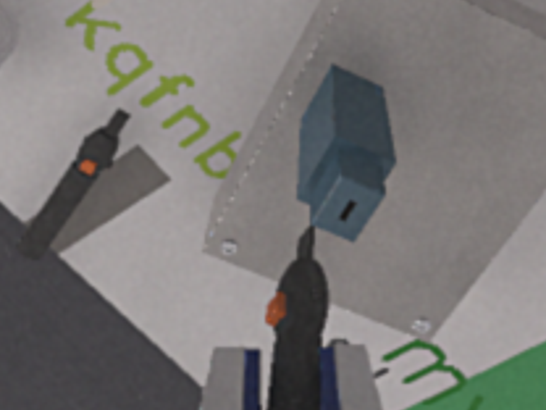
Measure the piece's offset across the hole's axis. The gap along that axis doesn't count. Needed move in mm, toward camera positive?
-4.5 mm

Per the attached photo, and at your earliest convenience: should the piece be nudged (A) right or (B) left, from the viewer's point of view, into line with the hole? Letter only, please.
A

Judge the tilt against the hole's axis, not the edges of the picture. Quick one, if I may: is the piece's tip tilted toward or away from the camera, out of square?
Toward

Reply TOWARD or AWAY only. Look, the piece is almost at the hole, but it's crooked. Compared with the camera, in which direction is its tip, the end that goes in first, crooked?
TOWARD

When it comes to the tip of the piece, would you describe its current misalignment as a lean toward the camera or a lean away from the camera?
Toward

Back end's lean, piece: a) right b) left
b
